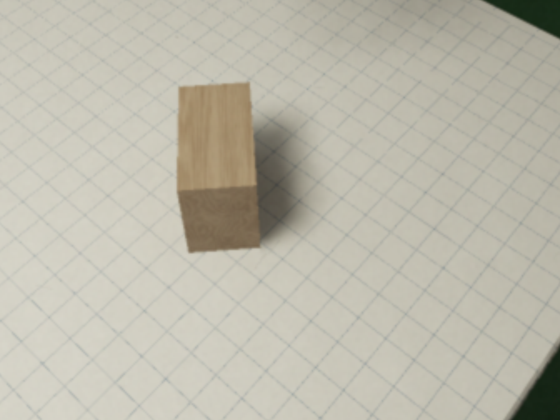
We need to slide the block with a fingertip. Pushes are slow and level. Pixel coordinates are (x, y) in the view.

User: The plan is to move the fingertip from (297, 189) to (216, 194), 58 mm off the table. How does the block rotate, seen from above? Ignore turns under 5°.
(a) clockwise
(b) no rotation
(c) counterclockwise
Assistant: a
